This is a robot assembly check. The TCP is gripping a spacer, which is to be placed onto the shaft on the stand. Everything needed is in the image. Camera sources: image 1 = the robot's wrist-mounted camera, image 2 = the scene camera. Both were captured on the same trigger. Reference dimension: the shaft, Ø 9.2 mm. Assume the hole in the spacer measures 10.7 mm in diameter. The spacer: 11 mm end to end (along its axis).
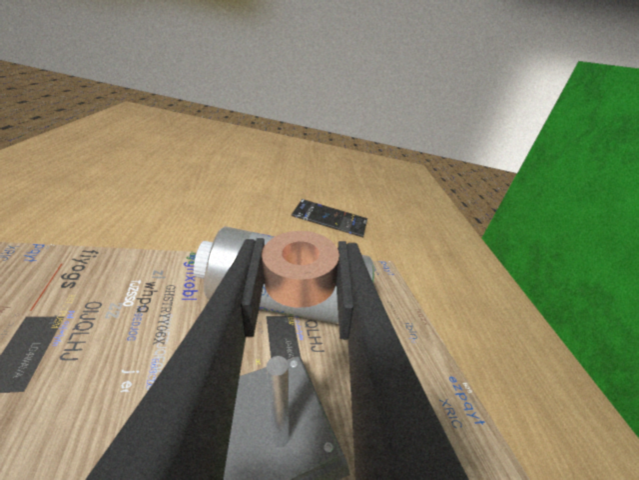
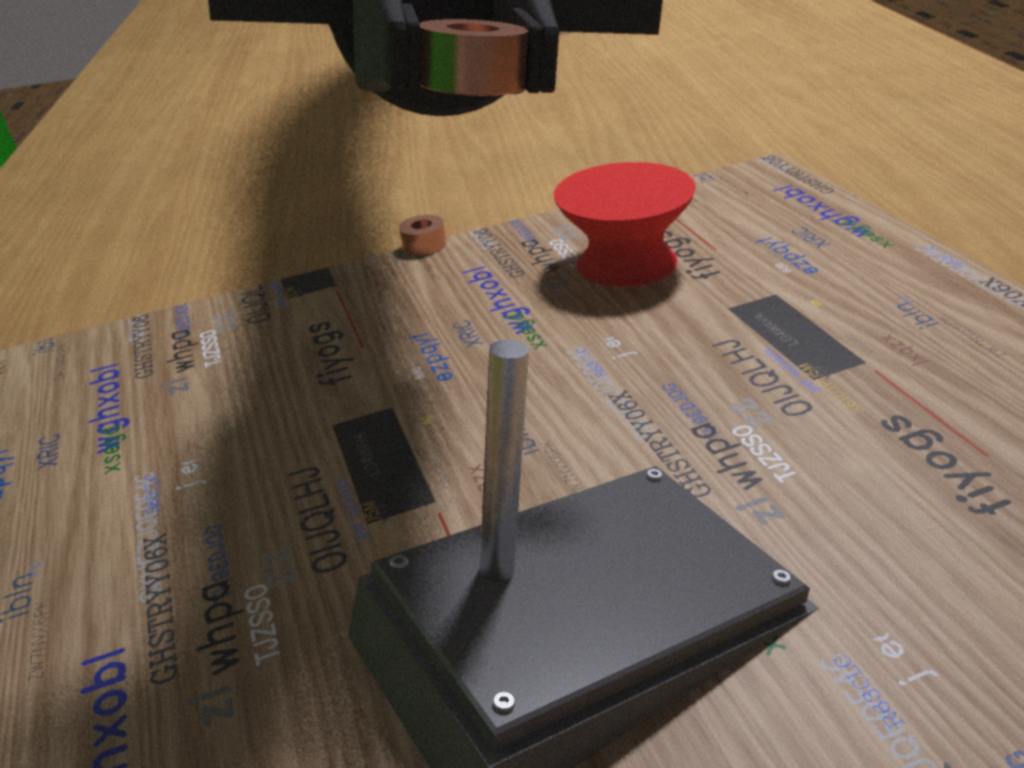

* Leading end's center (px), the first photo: (300, 281)
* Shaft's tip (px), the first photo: (277, 365)
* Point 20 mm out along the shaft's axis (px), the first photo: (275, 334)
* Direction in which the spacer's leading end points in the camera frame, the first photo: [-0.04, 0.80, 0.60]
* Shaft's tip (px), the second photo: (509, 348)
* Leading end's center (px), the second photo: (471, 84)
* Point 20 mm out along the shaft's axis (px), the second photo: (513, 266)
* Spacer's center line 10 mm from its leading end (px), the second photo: (473, 32)
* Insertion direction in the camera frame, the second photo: [-0.05, 0.87, 0.49]
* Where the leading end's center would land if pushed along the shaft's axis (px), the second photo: (464, 333)
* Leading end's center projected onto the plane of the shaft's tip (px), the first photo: (298, 384)

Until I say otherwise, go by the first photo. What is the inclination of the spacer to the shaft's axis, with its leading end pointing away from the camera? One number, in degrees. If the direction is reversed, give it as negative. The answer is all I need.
1

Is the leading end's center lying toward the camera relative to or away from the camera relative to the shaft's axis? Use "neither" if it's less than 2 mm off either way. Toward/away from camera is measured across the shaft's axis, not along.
Toward

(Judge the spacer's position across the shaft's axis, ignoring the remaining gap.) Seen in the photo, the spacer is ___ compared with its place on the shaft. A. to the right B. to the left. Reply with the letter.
A

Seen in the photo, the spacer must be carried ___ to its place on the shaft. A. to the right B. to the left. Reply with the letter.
B

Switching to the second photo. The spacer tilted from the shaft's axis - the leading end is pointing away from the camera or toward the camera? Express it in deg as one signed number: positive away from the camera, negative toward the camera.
-1

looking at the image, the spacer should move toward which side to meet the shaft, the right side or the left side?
the right side

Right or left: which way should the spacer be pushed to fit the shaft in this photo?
It should be pushed to the right.
